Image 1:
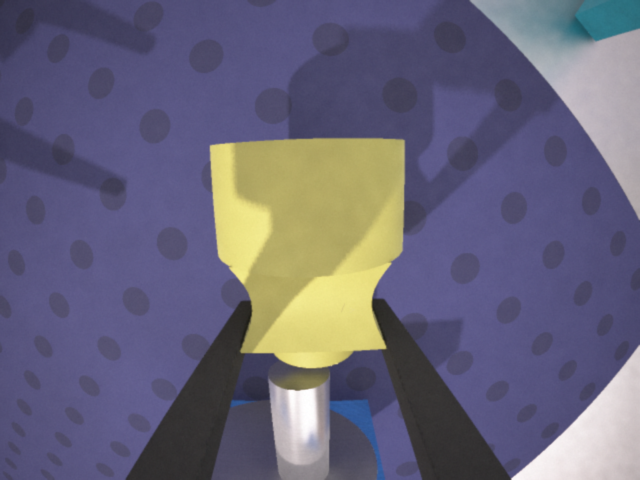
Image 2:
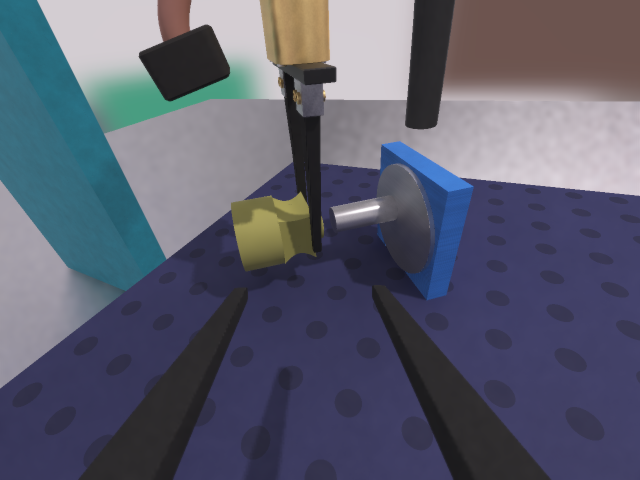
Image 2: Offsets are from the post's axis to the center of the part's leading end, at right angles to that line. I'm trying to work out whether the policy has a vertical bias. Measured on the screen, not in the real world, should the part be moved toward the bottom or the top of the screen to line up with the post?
Bottom

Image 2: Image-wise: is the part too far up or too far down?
Too far up

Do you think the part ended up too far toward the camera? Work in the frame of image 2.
No

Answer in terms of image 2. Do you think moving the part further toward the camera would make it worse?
No

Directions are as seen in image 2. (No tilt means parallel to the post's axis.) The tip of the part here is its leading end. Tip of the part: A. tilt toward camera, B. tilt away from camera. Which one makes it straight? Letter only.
A

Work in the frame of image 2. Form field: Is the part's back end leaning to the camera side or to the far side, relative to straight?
The back end leans 2° to the camera side.

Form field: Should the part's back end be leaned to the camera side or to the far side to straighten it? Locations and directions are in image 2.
The back end should be leaned 2° to the far side.
